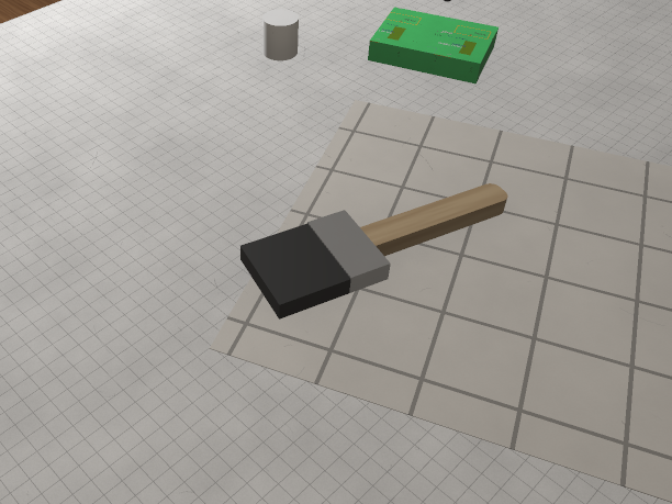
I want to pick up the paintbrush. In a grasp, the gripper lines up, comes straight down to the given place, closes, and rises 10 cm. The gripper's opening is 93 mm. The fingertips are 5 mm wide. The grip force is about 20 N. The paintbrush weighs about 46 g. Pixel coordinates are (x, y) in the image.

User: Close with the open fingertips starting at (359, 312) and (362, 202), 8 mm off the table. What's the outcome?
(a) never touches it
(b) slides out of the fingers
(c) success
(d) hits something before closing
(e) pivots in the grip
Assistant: c
